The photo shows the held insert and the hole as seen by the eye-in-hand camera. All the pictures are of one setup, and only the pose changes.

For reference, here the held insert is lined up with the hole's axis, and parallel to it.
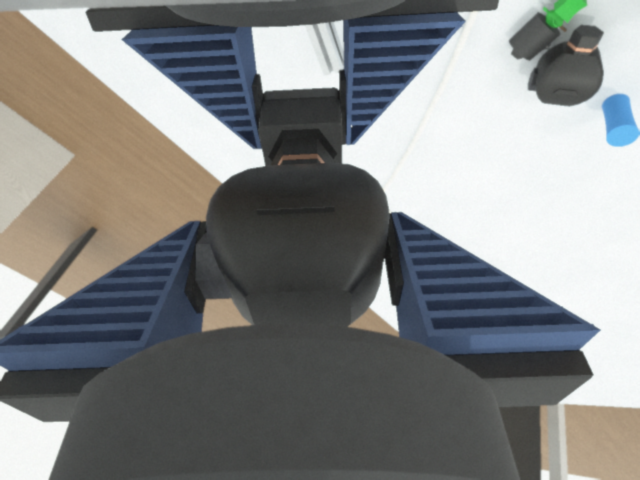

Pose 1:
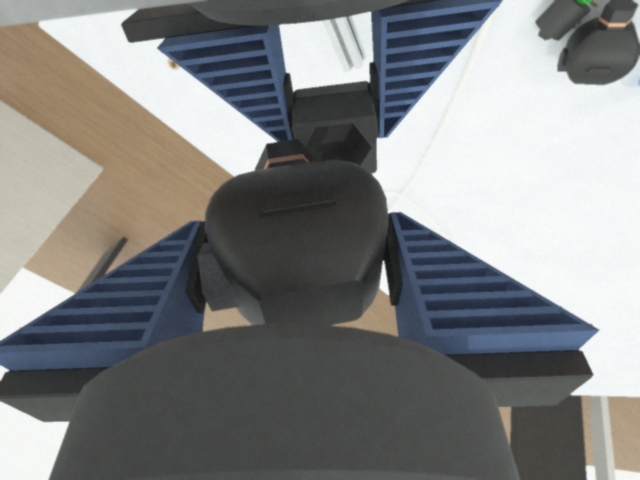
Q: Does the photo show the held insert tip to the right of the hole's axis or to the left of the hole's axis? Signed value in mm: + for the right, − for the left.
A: -18.3
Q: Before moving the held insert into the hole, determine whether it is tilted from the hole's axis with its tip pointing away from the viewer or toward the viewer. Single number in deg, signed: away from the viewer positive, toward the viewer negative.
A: 1
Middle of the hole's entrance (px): [336, 151]
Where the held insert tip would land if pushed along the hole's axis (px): [285, 157]
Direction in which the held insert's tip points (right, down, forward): [-0.18, -0.74, 0.65]

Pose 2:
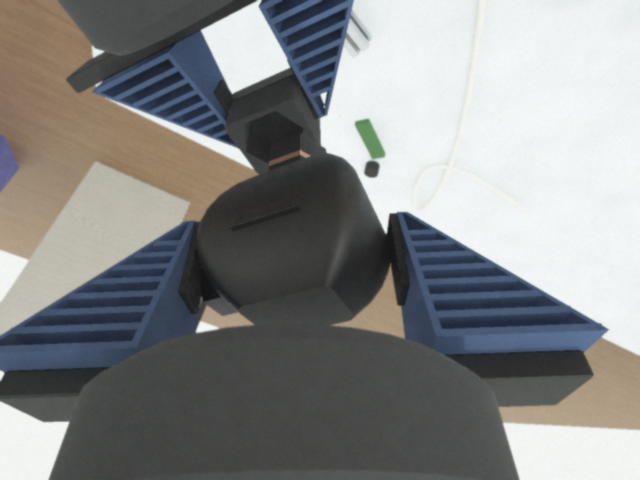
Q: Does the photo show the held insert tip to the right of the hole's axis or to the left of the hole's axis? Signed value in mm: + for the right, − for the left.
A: 8.6
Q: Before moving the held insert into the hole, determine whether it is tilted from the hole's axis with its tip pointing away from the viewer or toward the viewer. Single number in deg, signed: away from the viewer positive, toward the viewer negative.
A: -2
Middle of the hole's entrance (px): [274, 140]
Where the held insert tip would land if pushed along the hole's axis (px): [298, 138]
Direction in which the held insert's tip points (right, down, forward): [-0.03, -0.79, 0.61]

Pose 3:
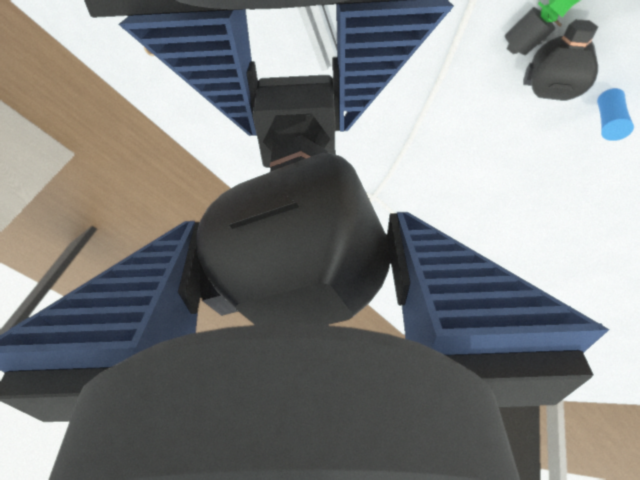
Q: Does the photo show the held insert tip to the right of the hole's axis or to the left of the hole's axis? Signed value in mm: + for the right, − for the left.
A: 1.0
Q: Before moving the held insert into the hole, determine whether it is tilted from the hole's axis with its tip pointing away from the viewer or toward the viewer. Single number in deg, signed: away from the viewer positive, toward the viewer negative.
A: 0
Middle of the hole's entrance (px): [296, 140]
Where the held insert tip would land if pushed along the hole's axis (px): [299, 144]
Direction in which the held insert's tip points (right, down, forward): [-0.02, -0.77, 0.64]

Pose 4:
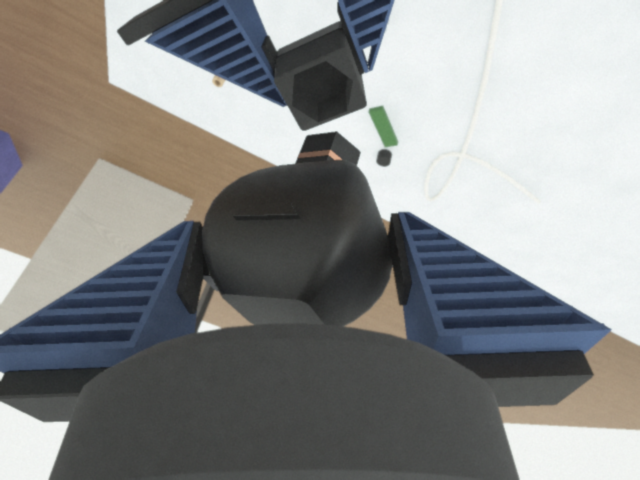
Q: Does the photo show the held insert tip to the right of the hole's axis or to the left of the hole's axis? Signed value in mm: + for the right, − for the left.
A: 2.3
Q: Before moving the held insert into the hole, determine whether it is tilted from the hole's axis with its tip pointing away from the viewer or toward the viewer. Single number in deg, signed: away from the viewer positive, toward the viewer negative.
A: -6
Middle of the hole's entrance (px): [321, 93]
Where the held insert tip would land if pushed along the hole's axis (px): [328, 110]
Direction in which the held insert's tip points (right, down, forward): [0.25, -0.81, 0.53]
